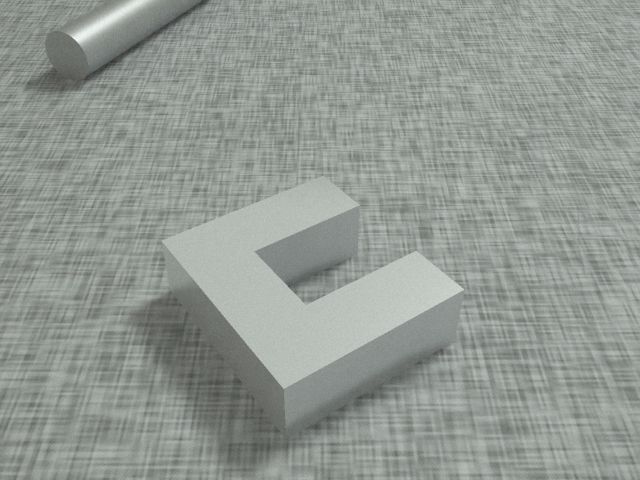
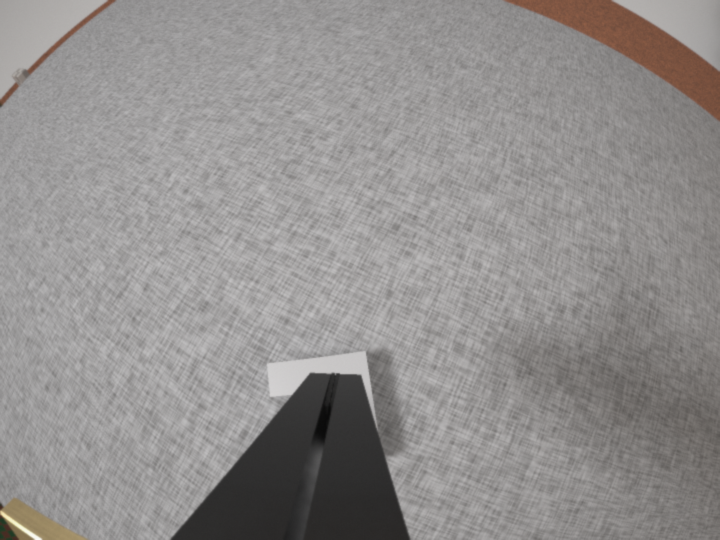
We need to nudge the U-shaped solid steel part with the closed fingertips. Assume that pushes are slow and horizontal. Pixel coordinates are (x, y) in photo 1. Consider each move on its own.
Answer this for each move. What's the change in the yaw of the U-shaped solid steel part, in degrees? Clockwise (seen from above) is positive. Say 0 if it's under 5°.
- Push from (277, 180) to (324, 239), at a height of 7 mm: 14
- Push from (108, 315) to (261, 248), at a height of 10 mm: 37
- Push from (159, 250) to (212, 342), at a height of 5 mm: -28
